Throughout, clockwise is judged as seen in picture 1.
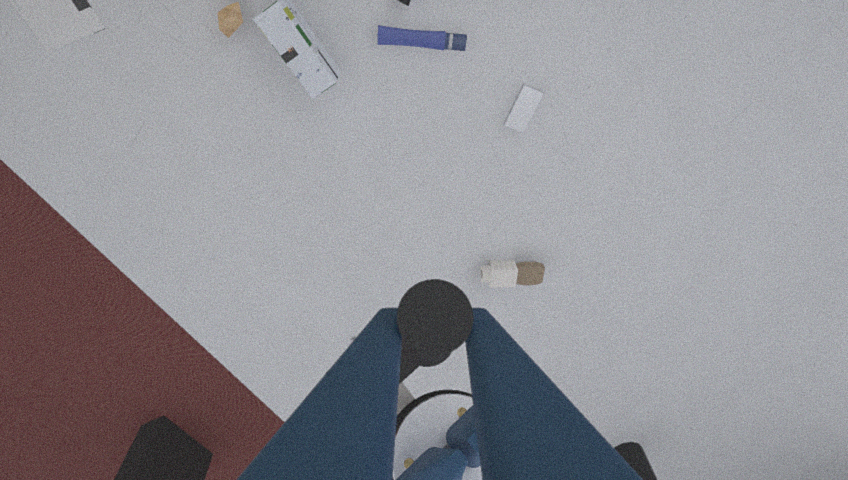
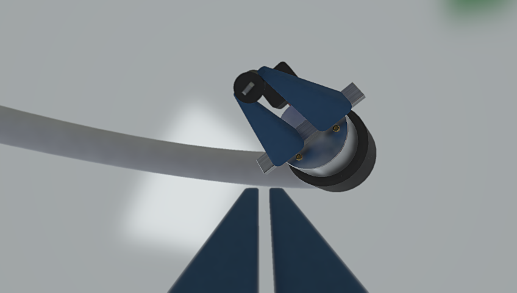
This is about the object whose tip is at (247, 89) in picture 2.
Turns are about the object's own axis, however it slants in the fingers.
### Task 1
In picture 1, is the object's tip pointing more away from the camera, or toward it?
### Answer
away

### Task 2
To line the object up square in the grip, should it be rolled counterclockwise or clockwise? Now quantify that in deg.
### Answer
7.1° counterclockwise

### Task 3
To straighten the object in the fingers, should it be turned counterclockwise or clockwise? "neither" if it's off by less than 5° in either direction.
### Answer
counterclockwise

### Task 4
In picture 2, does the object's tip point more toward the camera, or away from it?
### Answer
toward
